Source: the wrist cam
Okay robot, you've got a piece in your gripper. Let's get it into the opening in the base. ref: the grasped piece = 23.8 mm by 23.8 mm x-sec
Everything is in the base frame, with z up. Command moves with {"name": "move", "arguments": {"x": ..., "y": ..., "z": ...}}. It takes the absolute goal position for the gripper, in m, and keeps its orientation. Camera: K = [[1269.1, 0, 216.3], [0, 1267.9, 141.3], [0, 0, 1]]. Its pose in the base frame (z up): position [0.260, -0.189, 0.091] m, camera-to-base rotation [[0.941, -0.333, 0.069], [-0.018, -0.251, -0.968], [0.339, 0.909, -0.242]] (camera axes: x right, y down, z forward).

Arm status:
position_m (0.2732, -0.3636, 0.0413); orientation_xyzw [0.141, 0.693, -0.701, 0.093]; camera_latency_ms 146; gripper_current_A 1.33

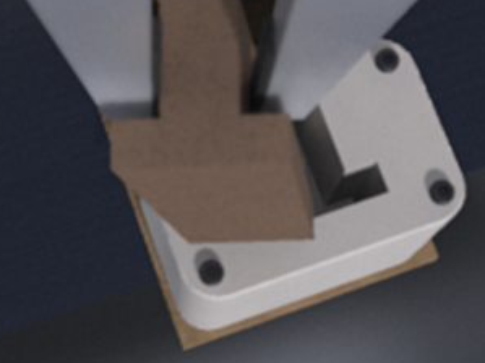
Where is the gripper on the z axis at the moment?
0.0413 m
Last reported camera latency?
146 ms
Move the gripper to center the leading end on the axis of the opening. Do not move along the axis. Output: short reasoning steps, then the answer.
Now at (0.2732, -0.3636, 0.0413)
Move by (0.0139, -0.0010, -0.0020)
x: 0.2732 + 0.0139 = 0.2871
y: -0.3636 - 0.0010 = -0.3646
z: 0.0413 - 0.0020 = 0.0393
Answer: {"name": "move", "arguments": {"x": 0.2871, "y": -0.3646, "z": 0.0393}}
